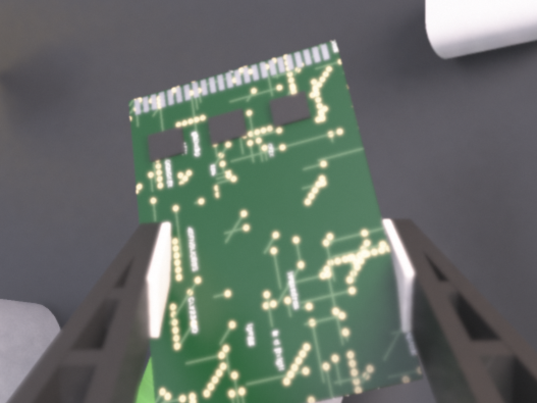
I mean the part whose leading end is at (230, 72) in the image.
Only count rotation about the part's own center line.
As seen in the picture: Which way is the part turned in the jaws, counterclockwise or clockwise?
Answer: counterclockwise
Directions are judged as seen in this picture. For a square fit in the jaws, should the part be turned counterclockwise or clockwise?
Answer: clockwise
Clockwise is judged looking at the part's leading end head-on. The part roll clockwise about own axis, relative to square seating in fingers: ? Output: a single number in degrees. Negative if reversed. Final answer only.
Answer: 17
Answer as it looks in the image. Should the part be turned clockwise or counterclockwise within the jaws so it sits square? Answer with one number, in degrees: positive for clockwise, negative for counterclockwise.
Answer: 17
